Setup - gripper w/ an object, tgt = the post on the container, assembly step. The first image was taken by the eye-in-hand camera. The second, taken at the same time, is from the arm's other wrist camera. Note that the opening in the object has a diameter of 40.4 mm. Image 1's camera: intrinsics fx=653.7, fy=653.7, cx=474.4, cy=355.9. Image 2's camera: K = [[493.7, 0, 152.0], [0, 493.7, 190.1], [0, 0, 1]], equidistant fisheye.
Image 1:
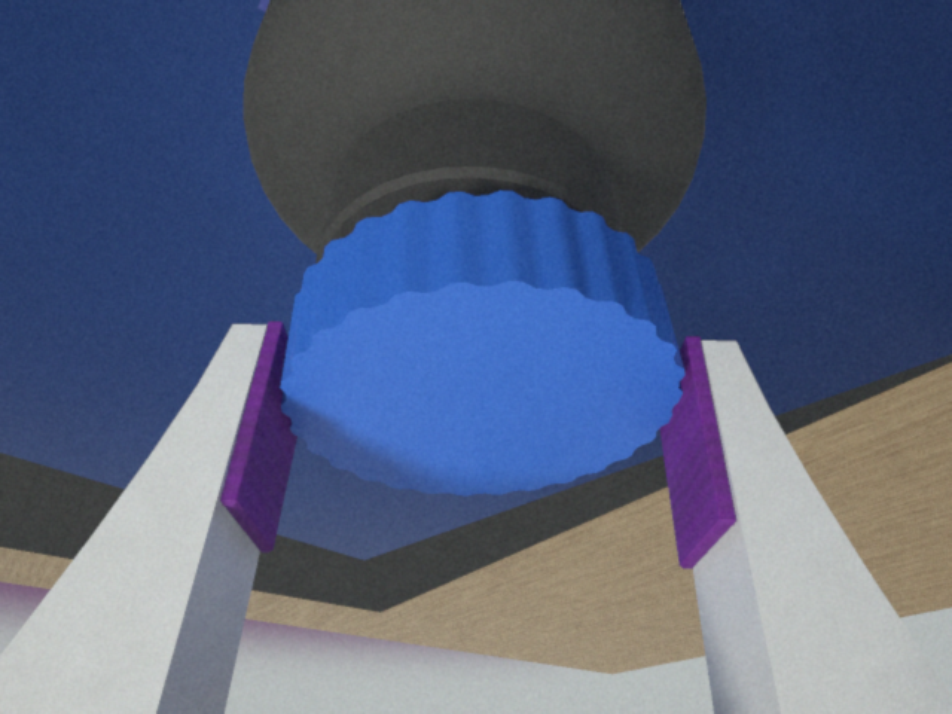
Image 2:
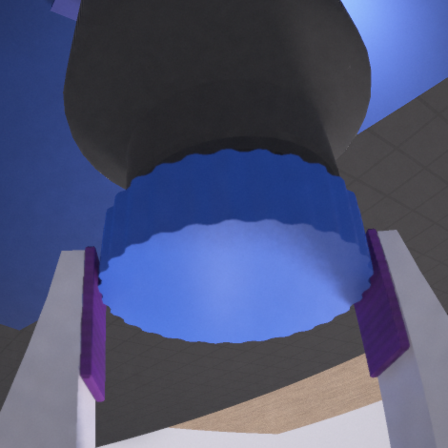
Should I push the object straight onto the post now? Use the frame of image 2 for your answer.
No. Tilt the object's tail end 3° right, pivoting on its leading end. Shift the object 1.0 mm right. Then push it straight on.
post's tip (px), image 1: (471, 296)
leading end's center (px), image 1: (479, 332)
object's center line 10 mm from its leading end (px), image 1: (482, 401)
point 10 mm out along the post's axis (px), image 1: (469, 359)
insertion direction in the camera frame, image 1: [0.01, -0.82, 0.57]
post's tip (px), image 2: (235, 210)
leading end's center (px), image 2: (232, 235)
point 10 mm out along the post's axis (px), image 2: (241, 257)
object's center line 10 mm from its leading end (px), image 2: (235, 287)
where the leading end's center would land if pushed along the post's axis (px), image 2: (229, 209)
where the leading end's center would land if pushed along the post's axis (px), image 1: (479, 297)

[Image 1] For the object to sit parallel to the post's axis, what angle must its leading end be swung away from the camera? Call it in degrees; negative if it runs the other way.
-1

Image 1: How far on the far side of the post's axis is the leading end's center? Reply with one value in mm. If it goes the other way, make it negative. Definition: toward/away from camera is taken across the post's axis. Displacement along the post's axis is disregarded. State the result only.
0.3

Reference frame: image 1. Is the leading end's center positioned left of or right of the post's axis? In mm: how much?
right, 1.1 mm

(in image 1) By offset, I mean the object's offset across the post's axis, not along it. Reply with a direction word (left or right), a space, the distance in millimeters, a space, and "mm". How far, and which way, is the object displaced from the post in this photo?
right 1.1 mm

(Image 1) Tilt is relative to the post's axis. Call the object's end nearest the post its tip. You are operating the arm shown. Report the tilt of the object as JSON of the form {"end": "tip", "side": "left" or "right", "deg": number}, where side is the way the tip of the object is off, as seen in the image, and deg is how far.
{"end": "tip", "side": "left", "deg": 3}

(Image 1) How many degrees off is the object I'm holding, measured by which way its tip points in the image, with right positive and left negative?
-3°
